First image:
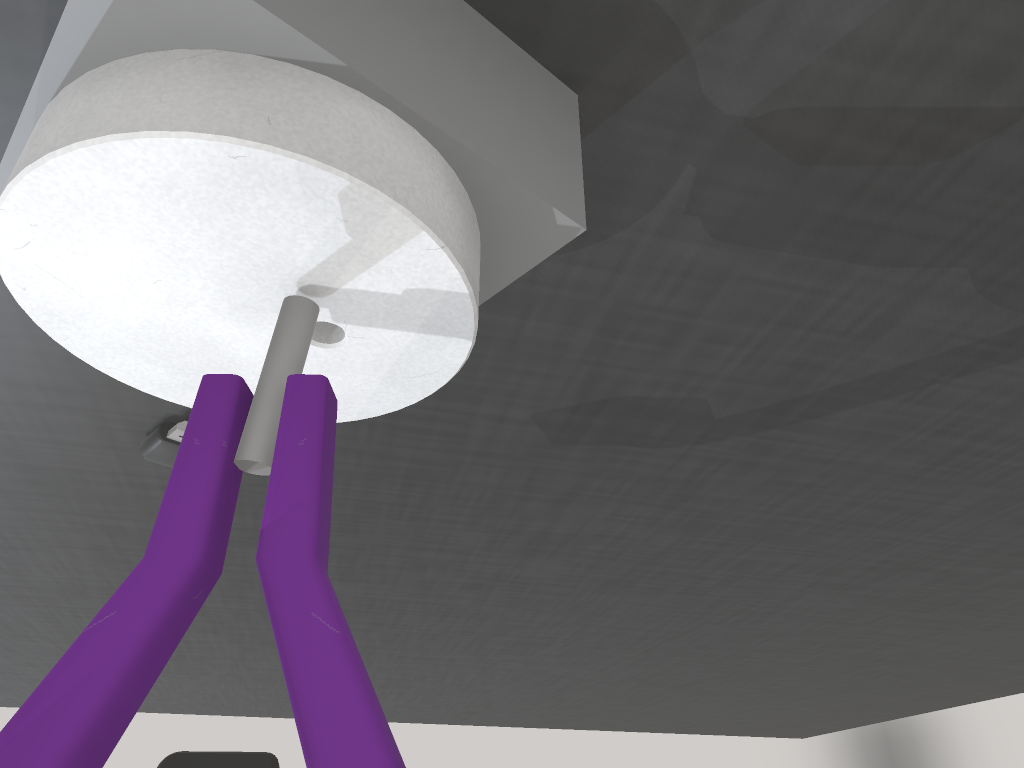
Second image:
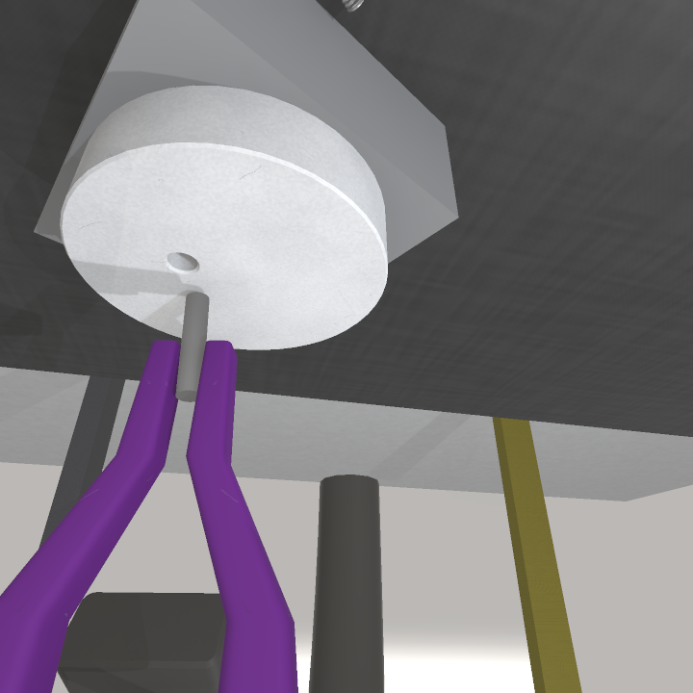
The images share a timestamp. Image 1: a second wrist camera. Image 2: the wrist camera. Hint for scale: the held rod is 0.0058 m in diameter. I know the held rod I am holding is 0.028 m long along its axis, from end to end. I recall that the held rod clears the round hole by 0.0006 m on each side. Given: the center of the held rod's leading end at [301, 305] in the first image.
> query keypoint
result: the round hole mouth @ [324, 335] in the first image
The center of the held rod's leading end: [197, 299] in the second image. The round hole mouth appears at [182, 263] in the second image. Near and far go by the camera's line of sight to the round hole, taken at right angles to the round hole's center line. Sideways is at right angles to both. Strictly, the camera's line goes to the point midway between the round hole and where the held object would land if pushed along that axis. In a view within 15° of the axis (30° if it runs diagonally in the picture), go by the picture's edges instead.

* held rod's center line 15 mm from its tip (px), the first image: [277, 387]
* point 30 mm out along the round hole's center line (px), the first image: [298, 493]
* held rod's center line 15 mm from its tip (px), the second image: [193, 347]
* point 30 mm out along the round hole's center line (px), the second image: [157, 377]
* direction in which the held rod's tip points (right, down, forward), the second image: [-0.10, -0.84, 0.54]
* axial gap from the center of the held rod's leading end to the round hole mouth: 2 mm
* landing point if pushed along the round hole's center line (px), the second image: [199, 291]
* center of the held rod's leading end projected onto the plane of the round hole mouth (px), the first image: [303, 294]
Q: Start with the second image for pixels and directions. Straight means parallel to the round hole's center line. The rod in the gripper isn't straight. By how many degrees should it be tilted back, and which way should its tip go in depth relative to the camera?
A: 6°, tip toward the camera
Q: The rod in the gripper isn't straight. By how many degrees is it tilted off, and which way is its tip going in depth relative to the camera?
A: 6°, tip away from the camera
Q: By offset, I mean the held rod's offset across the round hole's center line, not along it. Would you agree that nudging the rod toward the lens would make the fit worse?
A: No
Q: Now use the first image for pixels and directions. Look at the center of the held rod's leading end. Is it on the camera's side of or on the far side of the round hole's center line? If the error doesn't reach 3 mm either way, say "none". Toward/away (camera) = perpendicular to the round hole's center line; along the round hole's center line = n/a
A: camera's side
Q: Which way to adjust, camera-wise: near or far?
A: Far.
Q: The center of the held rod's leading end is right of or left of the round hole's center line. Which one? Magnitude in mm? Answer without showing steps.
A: 5 mm left
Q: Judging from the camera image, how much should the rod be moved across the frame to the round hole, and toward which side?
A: 5 mm toward the right
